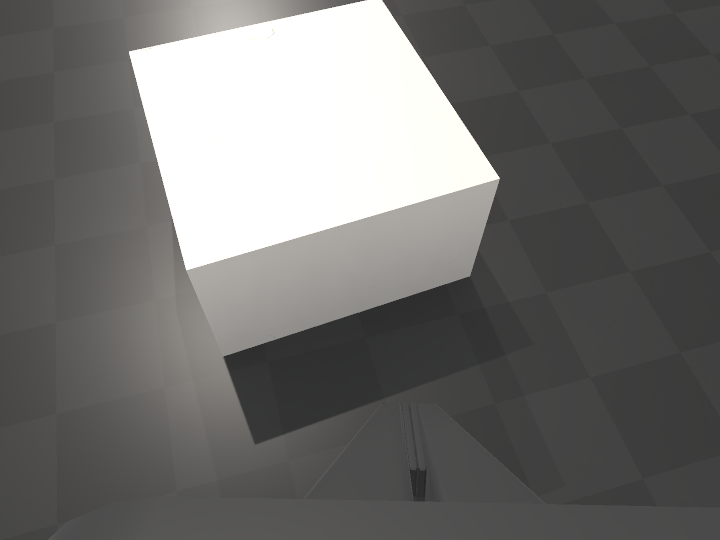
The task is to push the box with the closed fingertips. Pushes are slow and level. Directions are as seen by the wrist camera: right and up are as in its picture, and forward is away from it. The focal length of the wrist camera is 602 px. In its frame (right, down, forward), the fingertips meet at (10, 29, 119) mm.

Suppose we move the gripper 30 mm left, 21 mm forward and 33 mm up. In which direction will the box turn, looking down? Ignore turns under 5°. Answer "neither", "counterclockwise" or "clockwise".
clockwise
